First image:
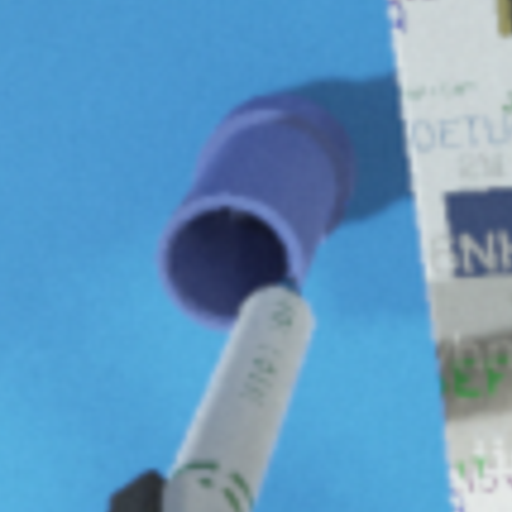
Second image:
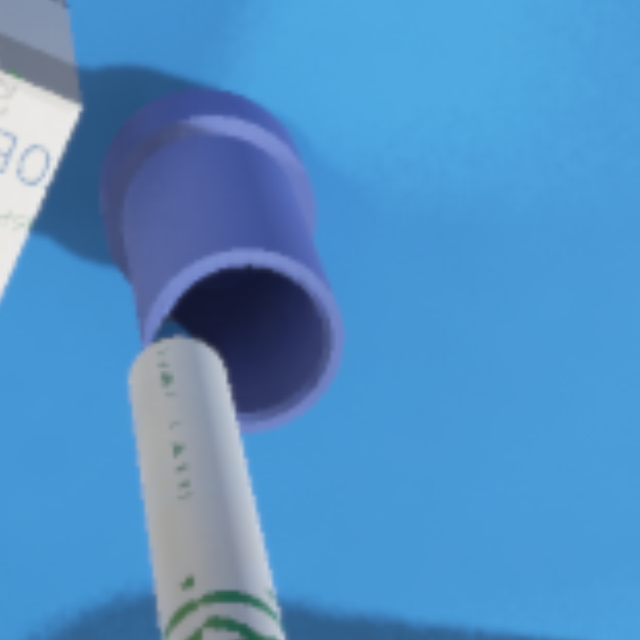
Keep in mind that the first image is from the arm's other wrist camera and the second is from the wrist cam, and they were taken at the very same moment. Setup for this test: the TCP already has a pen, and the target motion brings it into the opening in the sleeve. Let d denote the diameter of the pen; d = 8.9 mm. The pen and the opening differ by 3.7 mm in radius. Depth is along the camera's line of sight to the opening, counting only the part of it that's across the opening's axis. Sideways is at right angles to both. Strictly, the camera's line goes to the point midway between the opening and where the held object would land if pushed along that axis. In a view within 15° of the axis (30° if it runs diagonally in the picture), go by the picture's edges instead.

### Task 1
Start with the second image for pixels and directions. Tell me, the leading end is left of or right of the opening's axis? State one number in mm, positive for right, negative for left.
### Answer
-7
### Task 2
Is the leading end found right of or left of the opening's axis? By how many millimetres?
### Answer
left, 7 mm
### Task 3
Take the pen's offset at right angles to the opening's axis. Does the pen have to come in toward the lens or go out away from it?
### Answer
out
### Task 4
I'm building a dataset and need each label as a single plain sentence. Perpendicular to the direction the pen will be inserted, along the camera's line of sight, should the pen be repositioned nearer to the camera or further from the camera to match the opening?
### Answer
It should be repositioned further from the camera.
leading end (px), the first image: (293, 278)
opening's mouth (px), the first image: (229, 265)
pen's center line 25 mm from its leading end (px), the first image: (261, 361)
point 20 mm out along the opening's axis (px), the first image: (197, 327)
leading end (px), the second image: (167, 319)
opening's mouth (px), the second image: (244, 344)
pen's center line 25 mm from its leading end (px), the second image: (188, 441)
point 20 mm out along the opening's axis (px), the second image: (269, 438)
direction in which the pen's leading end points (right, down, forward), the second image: [-0.17, -0.56, 0.81]
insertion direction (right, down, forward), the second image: [-0.18, -0.56, 0.81]
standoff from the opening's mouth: 4 mm
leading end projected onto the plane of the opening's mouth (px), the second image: (163, 301)
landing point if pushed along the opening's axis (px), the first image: (298, 266)
